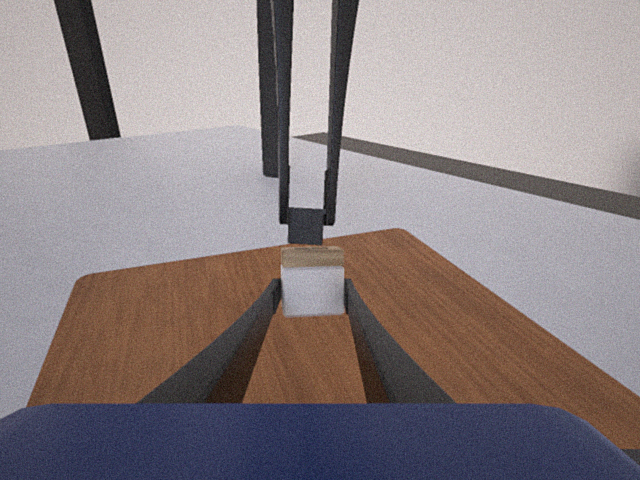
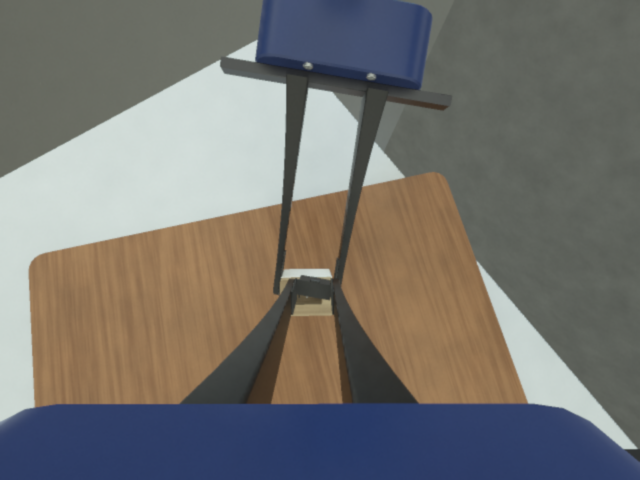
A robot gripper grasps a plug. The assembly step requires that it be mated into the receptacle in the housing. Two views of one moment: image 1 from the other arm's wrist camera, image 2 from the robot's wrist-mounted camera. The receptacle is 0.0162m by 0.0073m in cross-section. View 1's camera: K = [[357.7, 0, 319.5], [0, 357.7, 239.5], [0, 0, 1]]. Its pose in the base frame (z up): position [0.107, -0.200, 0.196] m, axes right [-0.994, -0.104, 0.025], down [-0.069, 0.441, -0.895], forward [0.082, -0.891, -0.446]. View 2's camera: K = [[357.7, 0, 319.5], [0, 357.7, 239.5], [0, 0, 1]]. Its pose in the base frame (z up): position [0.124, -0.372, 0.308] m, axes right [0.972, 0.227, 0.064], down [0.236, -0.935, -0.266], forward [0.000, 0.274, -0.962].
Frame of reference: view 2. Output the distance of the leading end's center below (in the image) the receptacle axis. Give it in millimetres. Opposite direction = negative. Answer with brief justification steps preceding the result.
Leading end at (314, 283), receptacle at (307, 298)
Gap along the axis ≈ 3.1 mm
Pushed straight in, it lands at (314, 282)
Its miss has a component of 16.0 px toward the top of the picture
Scale that way ≈ 1.84 px/mm
Offset = 16.0 / 1.84 = 8.7 mm
=> -8.7
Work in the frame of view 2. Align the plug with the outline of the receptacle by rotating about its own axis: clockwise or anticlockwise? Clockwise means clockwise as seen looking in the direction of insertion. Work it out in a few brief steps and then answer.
Across its leading end, its midline runs from (299, 280) to (329, 286)
Matched to the receptacle, that would run from (299, 283) to (329, 283)
So it's rolled about 11° clockwise
=> anticlockwise
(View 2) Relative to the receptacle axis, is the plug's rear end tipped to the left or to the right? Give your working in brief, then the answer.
Leading end at (314, 283)
10 mm back along its center line: (313, 287)
If it were straight, that would be at (314, 288)
The difference has a component of 1.1 px to the left
At about 2.03 px/mm, that's 1.1 / 2.03 = 0.5 mm
Its rear end leans asin(0.5 / 10) = 3° that way, so its leading end points to the right
=> left
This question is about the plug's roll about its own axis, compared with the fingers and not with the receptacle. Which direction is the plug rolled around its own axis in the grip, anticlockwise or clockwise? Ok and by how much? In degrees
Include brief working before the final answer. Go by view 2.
Across its leading end, its midline runs from (299, 280) to (329, 286)
Square in the fingers, that would run from (299, 283) to (329, 283)
So it's rolled about 11° clockwise
=> clockwise, 11°
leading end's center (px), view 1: (305, 243)
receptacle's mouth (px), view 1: (311, 248)
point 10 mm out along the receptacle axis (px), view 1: (311, 227)
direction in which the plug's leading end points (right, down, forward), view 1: [-0.05, 0.99, 0.11]
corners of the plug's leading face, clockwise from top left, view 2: (300, 274), (330, 279), (327, 292), (298, 286)
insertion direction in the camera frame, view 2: [-0.04, -0.12, 0.99]
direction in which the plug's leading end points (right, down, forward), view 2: [0.01, -0.07, 1.00]
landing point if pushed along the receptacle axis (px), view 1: (305, 250)
